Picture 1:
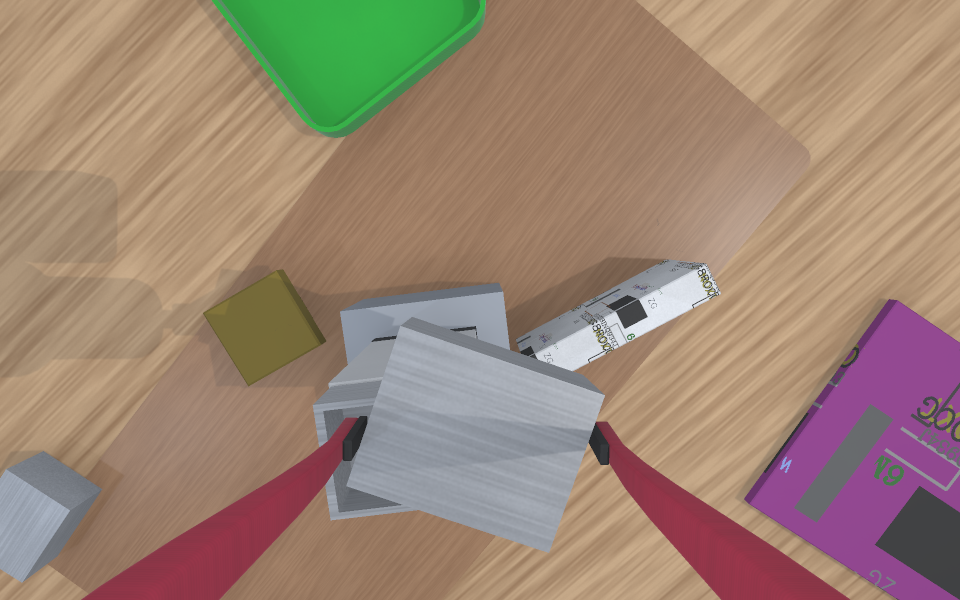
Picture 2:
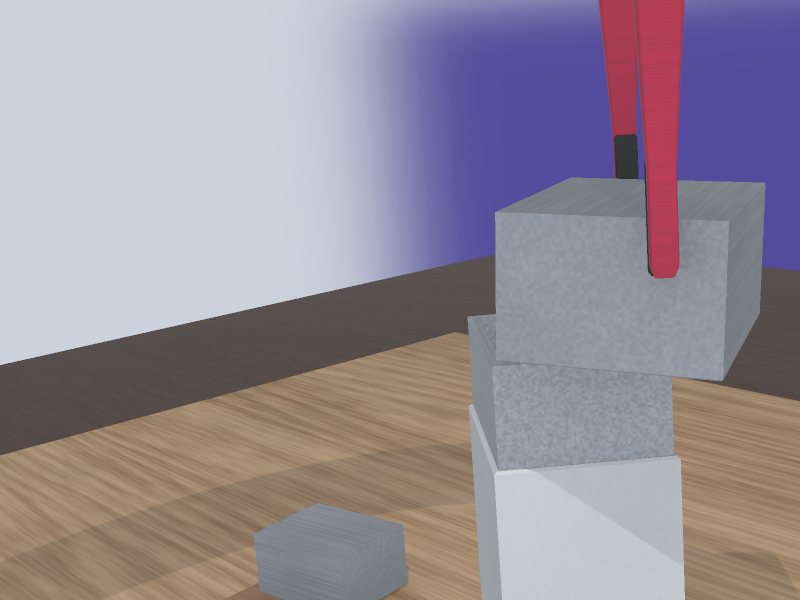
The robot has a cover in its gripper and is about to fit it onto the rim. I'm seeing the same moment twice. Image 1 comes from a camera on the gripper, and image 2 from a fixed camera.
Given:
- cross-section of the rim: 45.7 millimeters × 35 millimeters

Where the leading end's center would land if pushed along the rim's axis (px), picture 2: [637, 355]
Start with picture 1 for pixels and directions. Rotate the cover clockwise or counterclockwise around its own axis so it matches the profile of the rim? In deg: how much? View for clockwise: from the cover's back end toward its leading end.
26° counterclockwise
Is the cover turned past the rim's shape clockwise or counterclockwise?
clockwise
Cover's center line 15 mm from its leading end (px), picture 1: [475, 426]
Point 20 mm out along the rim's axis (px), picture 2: [555, 239]
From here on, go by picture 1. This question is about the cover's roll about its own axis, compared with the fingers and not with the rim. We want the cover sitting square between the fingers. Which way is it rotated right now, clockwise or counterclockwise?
Right now it's rotated clockwise, by 18°.
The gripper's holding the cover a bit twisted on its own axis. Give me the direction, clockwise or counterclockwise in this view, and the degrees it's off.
Clockwise, 18°
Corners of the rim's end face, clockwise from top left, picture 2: [467, 316], [617, 303], [670, 351], [491, 366]
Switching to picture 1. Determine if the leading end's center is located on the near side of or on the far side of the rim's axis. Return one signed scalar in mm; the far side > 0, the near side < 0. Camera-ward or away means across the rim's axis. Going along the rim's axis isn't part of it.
-17.9
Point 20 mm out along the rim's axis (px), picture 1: [388, 482]
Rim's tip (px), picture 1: [399, 454]
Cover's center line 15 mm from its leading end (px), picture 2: [638, 260]
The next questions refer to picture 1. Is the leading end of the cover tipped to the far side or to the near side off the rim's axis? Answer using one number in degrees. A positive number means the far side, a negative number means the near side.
3
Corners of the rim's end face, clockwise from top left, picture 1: [312, 405], [470, 386], [484, 502], [330, 520]
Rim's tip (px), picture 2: [560, 332]
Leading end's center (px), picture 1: [474, 412]
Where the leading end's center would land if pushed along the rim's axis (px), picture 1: [475, 408]
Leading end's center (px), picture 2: [636, 336]
